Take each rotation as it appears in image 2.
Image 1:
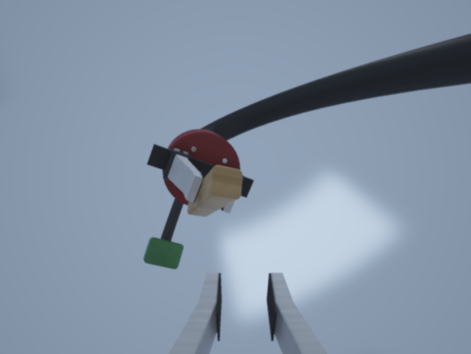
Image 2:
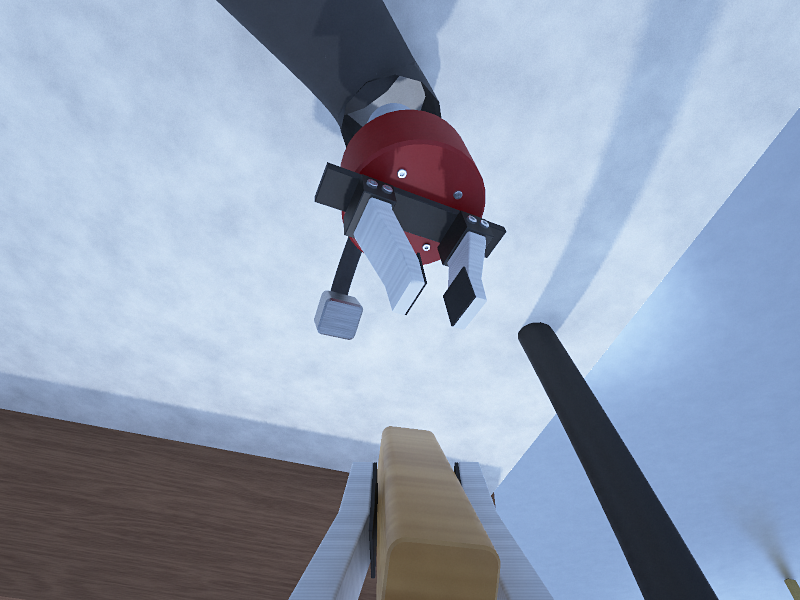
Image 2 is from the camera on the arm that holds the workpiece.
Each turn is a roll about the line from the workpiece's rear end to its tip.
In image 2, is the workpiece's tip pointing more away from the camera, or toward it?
Away

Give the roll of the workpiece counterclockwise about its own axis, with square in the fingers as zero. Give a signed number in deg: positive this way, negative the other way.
-7

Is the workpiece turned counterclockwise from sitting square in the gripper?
No
